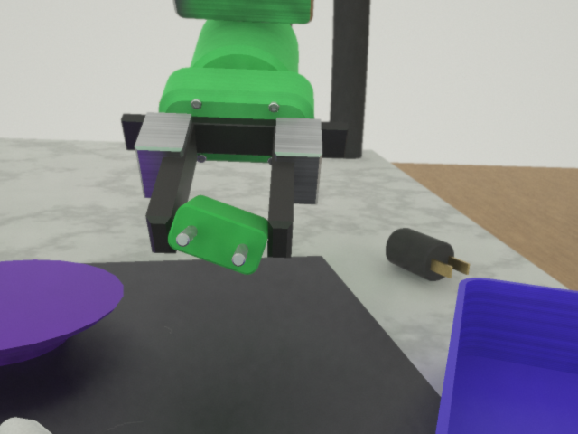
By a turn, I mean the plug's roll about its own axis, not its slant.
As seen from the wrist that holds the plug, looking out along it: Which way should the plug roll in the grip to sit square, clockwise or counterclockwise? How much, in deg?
18 degrees clockwise

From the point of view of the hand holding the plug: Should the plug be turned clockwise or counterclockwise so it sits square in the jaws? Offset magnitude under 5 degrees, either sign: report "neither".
clockwise

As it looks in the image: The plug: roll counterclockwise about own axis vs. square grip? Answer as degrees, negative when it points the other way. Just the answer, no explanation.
-18
